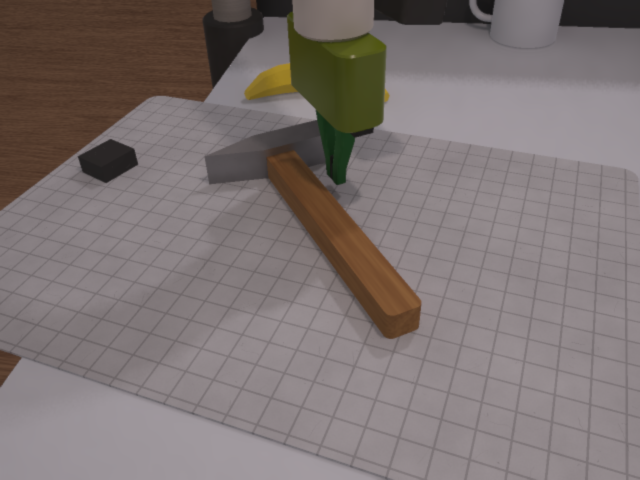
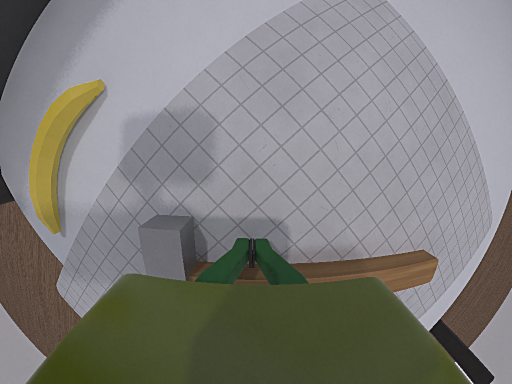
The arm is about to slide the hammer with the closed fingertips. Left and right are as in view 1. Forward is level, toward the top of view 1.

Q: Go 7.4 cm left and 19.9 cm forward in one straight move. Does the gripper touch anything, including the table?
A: Yes
